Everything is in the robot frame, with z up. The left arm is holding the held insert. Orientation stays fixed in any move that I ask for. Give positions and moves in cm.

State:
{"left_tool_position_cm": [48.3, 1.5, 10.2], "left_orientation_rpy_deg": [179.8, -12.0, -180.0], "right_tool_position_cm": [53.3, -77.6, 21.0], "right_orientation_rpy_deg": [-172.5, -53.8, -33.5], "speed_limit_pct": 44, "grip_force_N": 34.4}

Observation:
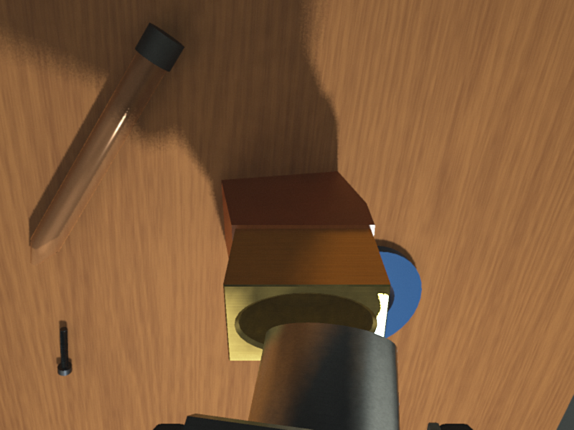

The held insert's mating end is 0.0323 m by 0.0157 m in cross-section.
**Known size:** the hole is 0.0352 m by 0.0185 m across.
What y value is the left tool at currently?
1.5
